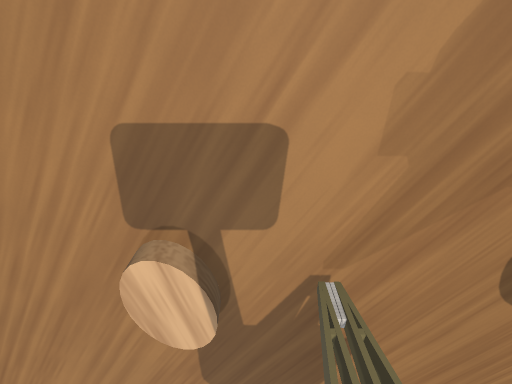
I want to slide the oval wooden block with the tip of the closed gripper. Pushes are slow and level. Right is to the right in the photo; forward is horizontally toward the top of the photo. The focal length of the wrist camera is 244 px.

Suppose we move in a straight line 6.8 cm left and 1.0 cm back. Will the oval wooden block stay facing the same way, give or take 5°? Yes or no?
Yes
